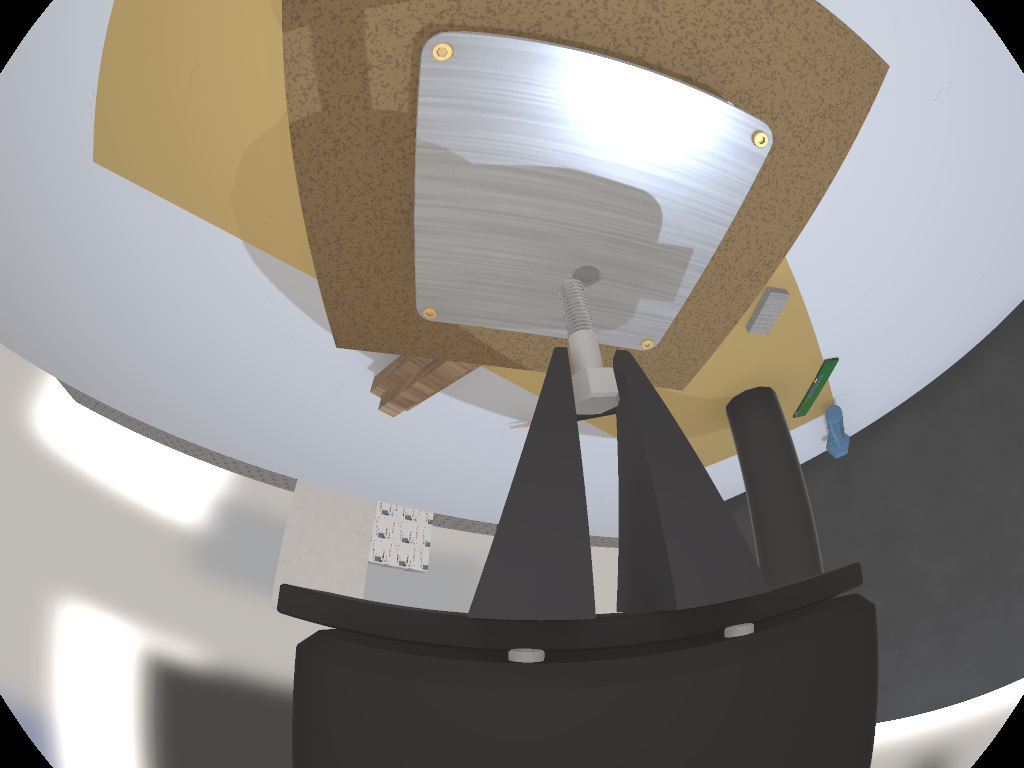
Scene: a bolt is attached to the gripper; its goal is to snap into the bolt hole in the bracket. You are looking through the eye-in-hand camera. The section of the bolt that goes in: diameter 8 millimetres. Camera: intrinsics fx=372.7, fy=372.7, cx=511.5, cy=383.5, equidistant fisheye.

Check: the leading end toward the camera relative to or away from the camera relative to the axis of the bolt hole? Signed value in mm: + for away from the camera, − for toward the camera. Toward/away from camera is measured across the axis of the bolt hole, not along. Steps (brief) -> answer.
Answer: Leading end at (570, 287), bolt hole at (586, 277)
Gap along the axis ≈ 10.5 mm
Pushed straight in, it lands at (568, 266)
Its miss has a component of 13.6 px toward the camera
Scale that way ≈ 2.39 px/mm
Offset = 13.6 / 2.39 = 5.7 mm
So: -5.7
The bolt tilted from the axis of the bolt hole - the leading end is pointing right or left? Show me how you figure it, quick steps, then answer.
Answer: Leading end at (570, 287)
30 mm back along its center line: (589, 373)
If it were straight, that would be at (579, 363)
The difference has a component of 8.8 px right
At about 3.89 px/mm, that's 8.8 / 3.89 = 2.3 mm
Its rear end leans asin(2.3 / 30) = 4° that way, so its leading end points left
So: Left
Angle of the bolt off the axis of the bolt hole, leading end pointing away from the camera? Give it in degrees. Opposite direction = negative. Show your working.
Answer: Leading end at (570, 287)
30 mm back along its center line: (589, 373)
If it were straight, that would be at (579, 363)
The difference has a component of 13.0 px away from the camera
At about 2.4 px/mm, that's 13.0 / 2.4 = 5.4 mm
Its rear end leans asin(5.4 / 30) = 10° that way, so its leading end points toward the camera
So: -10
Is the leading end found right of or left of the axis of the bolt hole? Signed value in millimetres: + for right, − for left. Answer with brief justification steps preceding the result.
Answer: Leading end at (570, 287), bolt hole at (586, 277)
Gap along the axis ≈ 10.5 mm
Pushed straight in, it lands at (568, 266)
Its miss has a component of 16.7 px left
Scale that way ≈ 3.03 px/mm
Offset = 16.7 / 3.03 = 5.5 mm
So: -5.5
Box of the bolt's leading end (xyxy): [558, 278, 582, 295]
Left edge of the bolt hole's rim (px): (573, 279)
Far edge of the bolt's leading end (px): (571, 294)
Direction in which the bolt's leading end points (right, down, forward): [-0.09, -0.89, 0.45]
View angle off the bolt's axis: 50°
